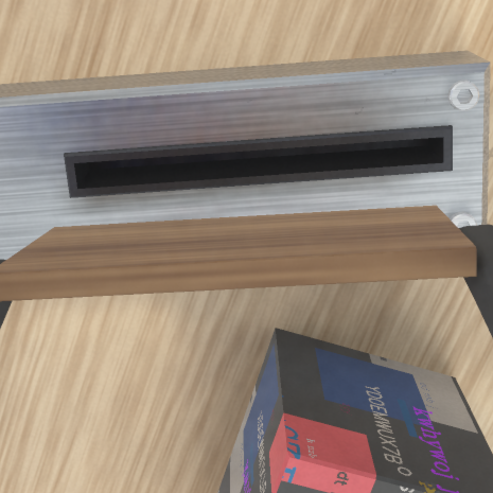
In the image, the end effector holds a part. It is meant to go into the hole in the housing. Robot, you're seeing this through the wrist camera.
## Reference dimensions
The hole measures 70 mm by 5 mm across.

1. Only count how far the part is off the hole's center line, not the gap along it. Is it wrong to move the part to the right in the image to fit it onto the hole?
No
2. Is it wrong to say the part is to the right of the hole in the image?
Yes
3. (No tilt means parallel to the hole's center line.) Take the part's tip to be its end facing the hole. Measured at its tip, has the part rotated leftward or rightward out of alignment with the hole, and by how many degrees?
Rightward, 3.4°
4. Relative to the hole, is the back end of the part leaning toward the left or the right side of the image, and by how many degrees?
Toward the left side, 3.4 degrees
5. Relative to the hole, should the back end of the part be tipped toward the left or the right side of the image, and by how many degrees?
Toward the right side, 3.4 degrees
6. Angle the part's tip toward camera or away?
toward
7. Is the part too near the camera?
No
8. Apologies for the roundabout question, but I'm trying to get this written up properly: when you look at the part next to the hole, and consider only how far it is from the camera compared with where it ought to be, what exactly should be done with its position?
Move it closer to the camera
